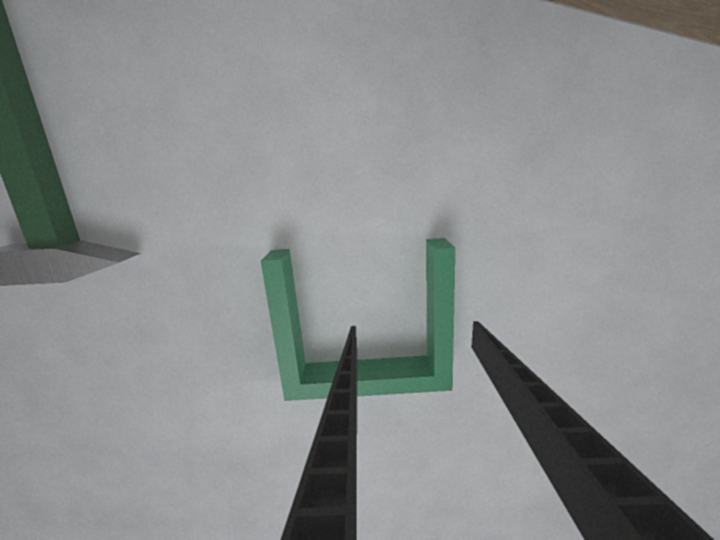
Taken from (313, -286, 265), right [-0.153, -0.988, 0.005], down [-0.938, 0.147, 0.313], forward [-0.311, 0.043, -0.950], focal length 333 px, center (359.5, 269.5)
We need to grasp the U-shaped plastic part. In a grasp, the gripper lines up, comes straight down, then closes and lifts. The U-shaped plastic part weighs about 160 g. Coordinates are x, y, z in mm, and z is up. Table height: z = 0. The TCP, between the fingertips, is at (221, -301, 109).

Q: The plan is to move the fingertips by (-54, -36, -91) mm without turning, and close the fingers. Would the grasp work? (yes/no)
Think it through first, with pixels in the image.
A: Open fingertips: (409, 333) and (482, 330)
Their height above the table: 18 mm
Way in: clear.
The fingers overlap it by 14 mm from their tips.
Width at the pads: 15 mm
Once gripped, the pads press on it head-on.
Weight: about 160 g
Center of mass: (364, 339), 65 mm horizontally from the middle of where it's gripped
The pads can hold that.
Answer: yes

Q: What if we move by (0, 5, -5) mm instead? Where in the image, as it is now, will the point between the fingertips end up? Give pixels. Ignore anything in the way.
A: (404, 333)

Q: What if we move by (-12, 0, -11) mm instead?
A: (413, 345)
